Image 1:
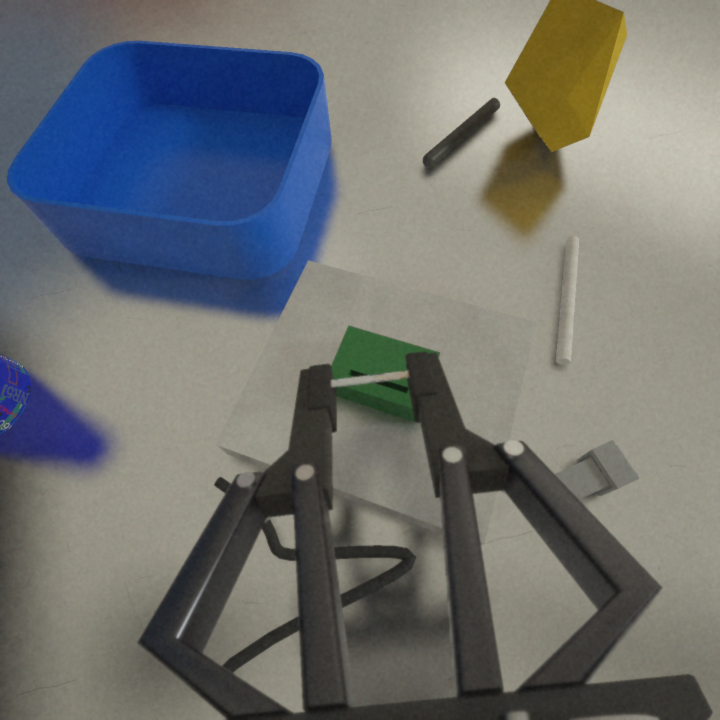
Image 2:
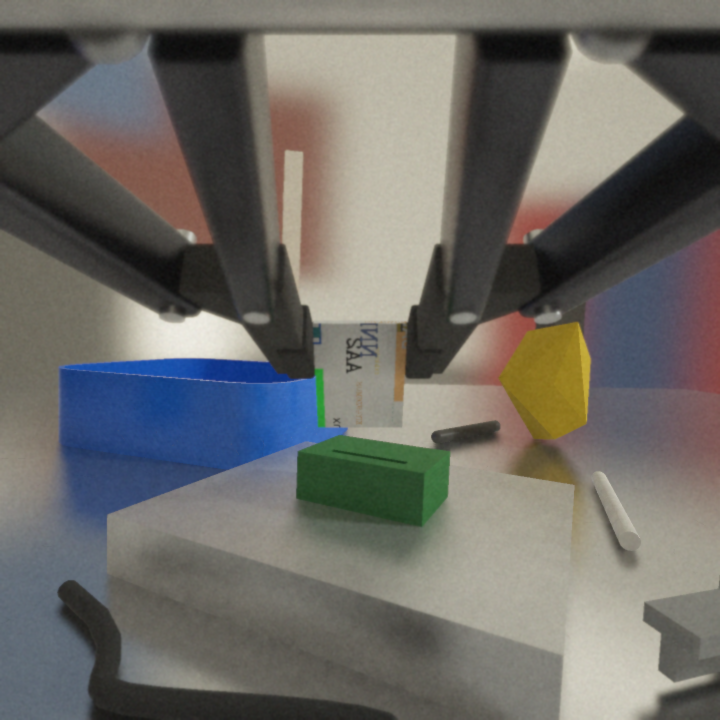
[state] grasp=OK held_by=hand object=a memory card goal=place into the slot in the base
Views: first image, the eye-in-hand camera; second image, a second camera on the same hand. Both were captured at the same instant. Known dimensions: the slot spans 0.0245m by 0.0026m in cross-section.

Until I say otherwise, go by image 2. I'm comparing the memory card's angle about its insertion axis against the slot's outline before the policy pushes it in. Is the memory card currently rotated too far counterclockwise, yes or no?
Yes.
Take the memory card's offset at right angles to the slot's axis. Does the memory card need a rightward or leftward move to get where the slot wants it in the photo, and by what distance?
Rightward, 2.6 mm
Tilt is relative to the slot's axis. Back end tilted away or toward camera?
toward
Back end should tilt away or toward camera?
away
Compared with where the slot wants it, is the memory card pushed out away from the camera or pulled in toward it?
Pulled in
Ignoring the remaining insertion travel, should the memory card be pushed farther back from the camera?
Yes.
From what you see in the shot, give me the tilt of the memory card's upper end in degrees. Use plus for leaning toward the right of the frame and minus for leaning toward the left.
-2°
